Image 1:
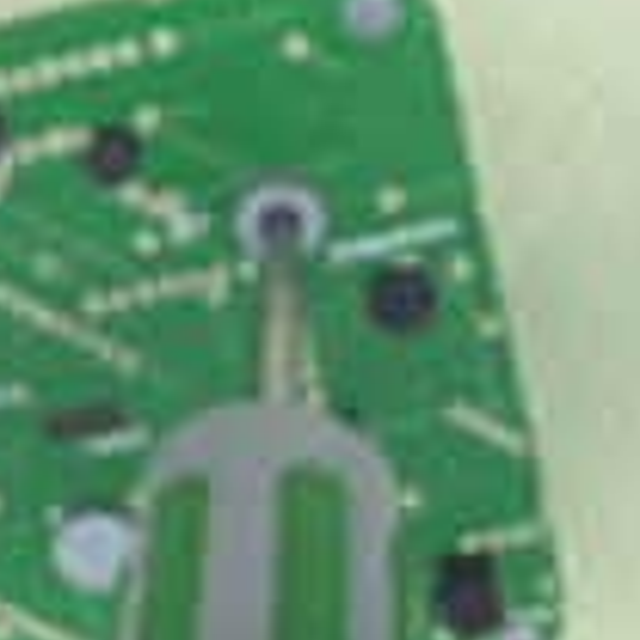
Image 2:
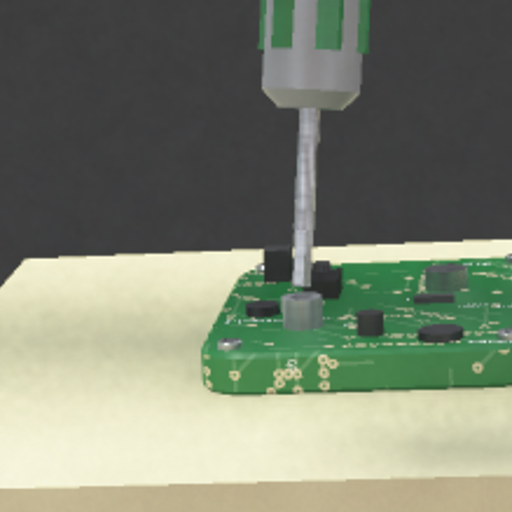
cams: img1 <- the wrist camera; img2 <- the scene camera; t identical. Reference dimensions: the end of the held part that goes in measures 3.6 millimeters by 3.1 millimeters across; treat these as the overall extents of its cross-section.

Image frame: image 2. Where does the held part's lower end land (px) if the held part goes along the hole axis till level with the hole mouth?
(301, 295)

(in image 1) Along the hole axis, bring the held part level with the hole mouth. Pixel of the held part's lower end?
(282, 231)

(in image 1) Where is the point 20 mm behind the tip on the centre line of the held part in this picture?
(275, 378)

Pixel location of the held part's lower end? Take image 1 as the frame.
(283, 238)

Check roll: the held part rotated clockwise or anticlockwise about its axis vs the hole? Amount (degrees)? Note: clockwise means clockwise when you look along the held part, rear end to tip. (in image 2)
Hard to tell from this view: somewhere between 19 deg clockwise and 17 deg anticlockwise. I'd look again from closer, or from another side.

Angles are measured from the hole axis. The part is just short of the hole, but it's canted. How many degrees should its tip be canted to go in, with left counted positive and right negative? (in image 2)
-7°

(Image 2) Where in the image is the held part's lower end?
(300, 286)

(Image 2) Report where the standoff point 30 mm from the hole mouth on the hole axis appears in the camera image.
(290, 127)

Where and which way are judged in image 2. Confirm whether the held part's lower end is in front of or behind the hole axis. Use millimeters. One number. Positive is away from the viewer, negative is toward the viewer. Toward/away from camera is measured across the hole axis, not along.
0.6

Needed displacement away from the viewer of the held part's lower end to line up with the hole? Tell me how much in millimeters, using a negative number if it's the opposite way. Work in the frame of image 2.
-0.6

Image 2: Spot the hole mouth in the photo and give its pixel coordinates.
(301, 296)

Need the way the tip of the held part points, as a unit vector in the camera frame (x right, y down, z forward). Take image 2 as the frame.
[-0.05, 1.00, -0.02]

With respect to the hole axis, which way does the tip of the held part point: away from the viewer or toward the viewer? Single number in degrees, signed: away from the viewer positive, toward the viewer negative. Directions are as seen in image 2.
-11

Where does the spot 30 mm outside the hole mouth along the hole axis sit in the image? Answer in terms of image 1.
(287, 367)

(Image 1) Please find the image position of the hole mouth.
(280, 224)
